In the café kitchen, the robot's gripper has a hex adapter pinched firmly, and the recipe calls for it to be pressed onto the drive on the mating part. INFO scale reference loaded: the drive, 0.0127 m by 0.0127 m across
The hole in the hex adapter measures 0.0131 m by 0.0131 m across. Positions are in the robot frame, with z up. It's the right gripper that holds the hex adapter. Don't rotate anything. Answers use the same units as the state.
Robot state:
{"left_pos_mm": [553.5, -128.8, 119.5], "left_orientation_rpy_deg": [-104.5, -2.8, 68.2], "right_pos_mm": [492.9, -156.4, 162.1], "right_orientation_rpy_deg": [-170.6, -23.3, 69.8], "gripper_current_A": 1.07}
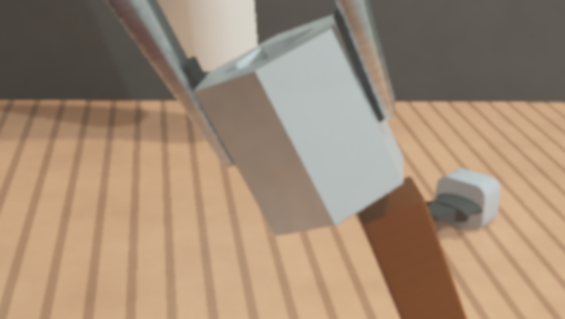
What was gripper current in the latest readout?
1.07 A
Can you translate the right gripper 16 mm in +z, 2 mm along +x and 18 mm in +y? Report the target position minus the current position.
[2.0, 18.0, 16.0]
